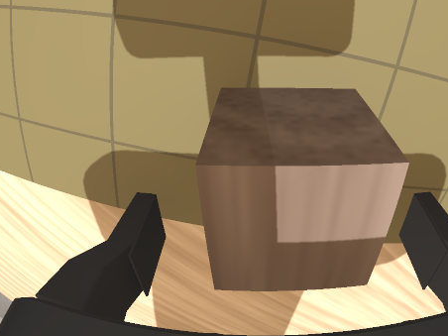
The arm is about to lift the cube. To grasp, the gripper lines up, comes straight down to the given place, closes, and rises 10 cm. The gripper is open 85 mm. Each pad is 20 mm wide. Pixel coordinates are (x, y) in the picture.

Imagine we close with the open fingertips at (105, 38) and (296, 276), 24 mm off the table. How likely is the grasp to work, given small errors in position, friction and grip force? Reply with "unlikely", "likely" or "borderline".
borderline
